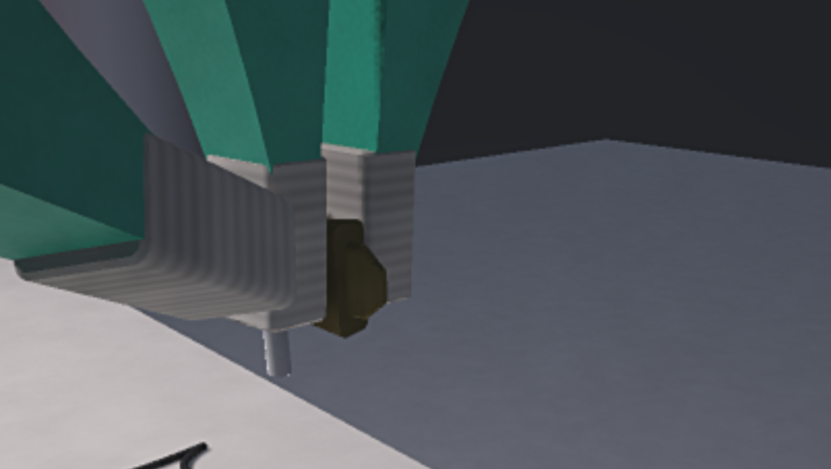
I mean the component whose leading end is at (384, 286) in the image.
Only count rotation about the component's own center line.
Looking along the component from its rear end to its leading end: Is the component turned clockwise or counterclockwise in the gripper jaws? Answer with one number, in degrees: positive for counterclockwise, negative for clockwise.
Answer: -6
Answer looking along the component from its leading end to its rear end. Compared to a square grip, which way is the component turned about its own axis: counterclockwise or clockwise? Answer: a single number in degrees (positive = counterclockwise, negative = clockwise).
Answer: 6
